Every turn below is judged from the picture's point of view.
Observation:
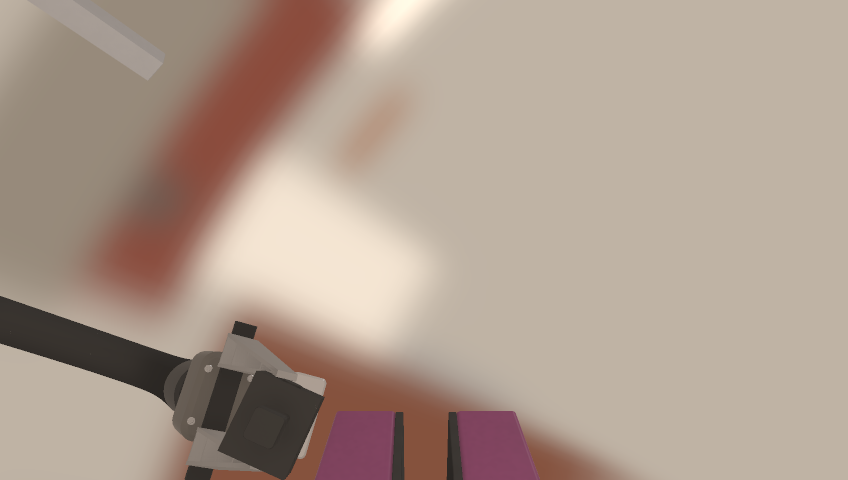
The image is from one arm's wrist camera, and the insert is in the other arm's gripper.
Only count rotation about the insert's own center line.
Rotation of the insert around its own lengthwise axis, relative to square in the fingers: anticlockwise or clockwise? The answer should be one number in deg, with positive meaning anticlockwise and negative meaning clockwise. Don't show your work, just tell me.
-11
